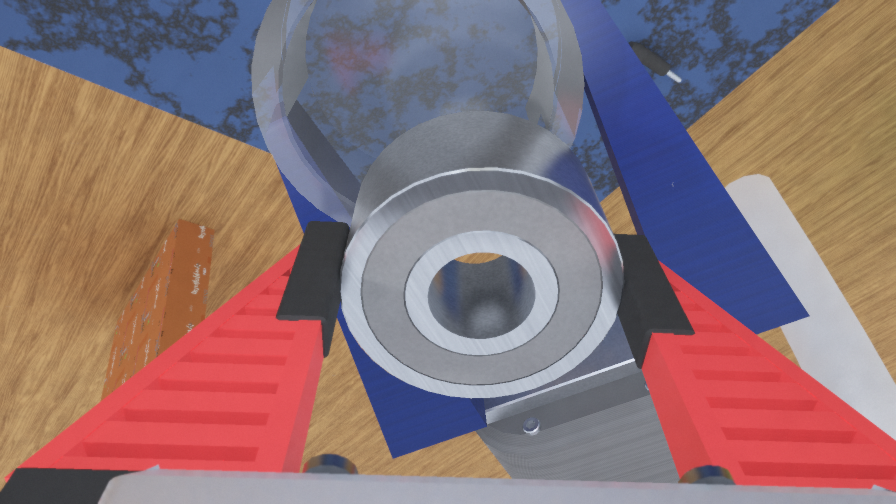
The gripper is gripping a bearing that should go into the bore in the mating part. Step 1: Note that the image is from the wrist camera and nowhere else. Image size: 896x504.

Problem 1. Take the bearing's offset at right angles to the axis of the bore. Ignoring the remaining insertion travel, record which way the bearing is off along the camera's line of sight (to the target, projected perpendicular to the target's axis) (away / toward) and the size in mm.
Away, 24.1 mm
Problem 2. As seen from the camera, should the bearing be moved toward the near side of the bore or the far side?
near
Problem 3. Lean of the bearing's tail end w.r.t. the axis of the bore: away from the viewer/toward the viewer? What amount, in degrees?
0 degrees
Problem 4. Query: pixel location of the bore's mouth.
(418, 103)
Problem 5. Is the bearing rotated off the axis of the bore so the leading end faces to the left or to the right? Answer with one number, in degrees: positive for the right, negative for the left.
0
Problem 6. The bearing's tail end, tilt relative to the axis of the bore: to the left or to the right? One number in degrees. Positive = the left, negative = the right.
0
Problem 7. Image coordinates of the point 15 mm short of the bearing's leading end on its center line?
(479, 270)
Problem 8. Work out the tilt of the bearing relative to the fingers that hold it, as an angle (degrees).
0 degrees
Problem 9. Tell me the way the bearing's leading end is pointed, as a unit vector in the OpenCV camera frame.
[-0.01, -0.54, 0.84]
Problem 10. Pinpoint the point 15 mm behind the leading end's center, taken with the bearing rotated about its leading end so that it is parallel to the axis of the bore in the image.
(479, 270)
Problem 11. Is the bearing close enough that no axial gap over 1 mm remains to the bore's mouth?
yes
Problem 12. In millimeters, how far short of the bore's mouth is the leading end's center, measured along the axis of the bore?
0.1 mm
